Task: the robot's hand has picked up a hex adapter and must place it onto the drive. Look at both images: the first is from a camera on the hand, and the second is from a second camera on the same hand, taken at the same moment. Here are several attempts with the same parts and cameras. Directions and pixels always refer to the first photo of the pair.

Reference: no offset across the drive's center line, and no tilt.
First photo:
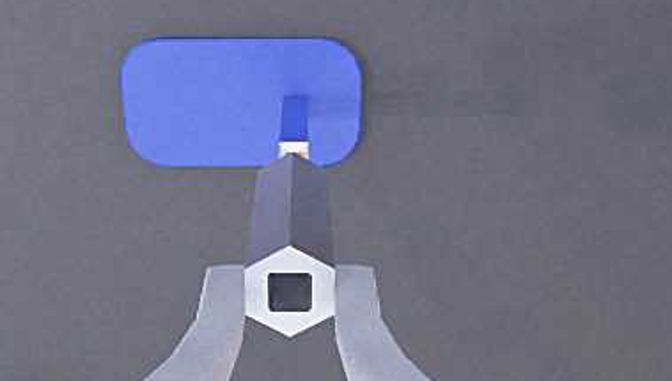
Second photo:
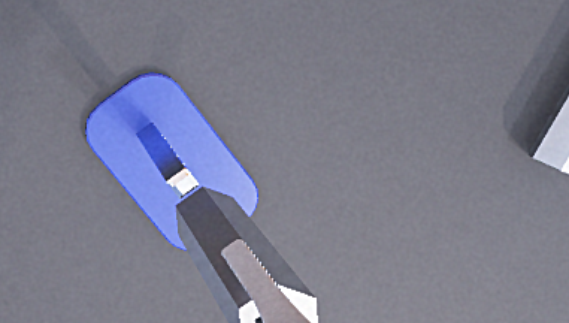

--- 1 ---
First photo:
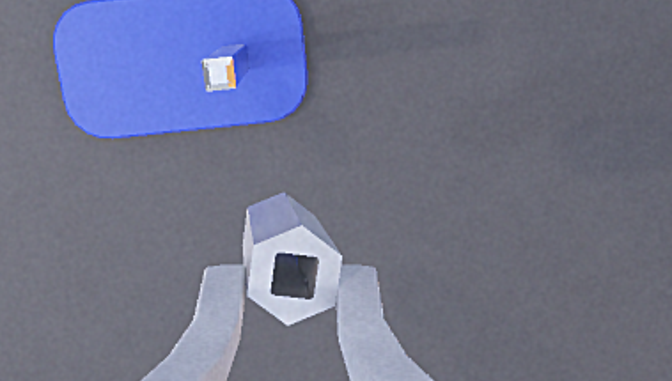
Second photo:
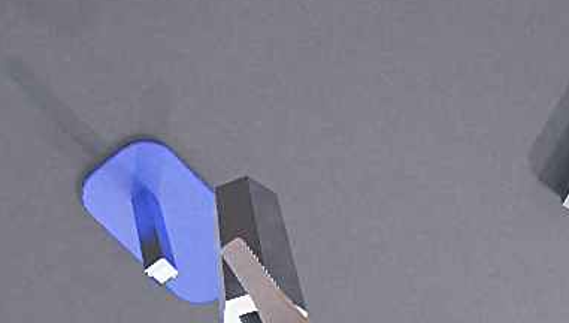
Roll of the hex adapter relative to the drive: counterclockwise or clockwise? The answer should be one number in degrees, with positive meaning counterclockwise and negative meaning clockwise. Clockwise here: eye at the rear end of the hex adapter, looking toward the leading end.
-14.5
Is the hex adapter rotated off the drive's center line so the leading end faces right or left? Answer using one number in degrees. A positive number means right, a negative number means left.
-5.7
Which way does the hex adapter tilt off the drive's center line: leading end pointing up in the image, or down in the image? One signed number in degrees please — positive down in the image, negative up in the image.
6.6
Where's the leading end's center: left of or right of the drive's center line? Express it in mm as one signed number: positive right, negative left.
12
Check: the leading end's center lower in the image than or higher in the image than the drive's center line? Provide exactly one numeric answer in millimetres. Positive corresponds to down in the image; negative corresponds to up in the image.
30
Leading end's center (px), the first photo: (278, 230)
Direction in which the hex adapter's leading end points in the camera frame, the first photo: [-0.09, -0.21, 0.97]

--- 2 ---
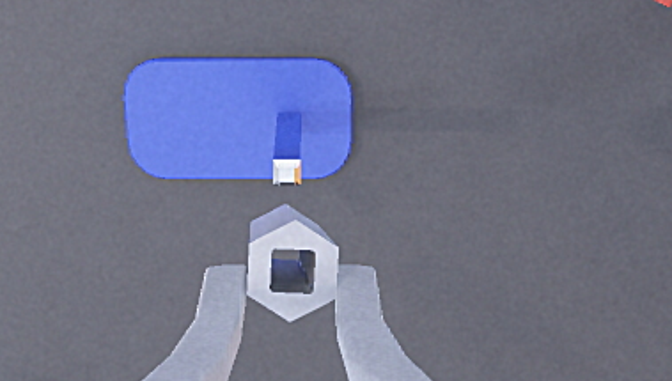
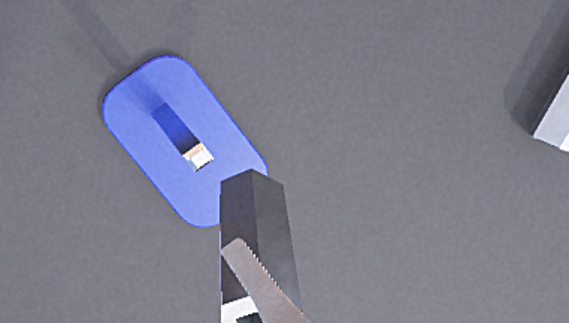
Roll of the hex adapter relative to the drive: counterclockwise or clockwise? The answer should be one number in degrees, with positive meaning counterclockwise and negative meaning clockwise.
-3.9
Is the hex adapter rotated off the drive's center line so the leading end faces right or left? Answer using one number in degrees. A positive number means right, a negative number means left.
-2.1
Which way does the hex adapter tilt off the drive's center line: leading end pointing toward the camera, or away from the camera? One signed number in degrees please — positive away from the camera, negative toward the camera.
19.2
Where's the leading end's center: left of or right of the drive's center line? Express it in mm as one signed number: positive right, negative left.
0
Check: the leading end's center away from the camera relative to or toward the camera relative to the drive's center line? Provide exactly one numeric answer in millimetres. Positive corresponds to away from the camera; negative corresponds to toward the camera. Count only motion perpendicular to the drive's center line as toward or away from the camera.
4
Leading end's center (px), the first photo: (283, 242)
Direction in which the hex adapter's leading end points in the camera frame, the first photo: [-0.06, -0.13, 0.99]
